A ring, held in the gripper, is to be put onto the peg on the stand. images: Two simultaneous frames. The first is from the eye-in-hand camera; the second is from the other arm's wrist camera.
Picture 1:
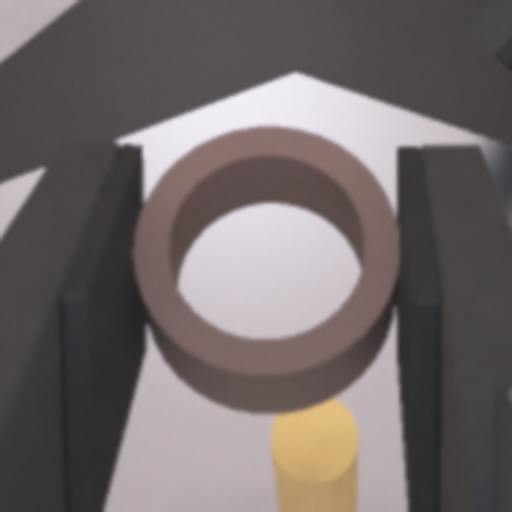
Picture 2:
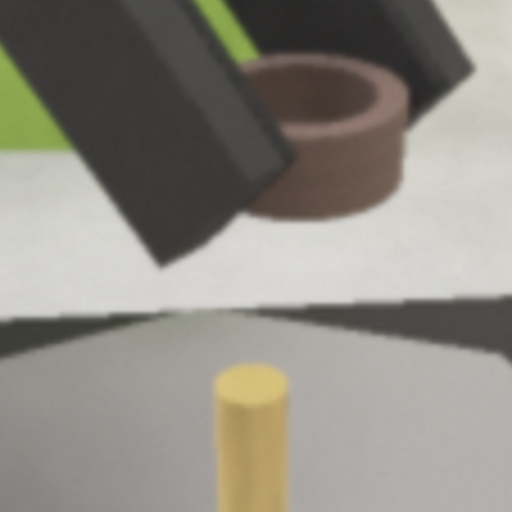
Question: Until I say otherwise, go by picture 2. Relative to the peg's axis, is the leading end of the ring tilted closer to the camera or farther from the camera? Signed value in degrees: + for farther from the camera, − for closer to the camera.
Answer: 0.2

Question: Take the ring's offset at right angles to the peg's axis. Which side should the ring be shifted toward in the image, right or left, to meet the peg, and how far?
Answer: Left, 5.9 mm

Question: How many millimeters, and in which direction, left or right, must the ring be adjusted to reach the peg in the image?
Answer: 5.9 mm, left
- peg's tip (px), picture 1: [314, 437]
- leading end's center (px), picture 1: [270, 289]
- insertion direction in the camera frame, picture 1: [0.04, 0.63, 0.78]
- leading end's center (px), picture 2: [299, 176]
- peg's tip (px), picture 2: [251, 384]
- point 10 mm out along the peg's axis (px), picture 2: [251, 318]
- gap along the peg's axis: 29.7 mm
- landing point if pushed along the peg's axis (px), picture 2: [296, 384]
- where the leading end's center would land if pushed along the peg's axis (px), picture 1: [280, 397]
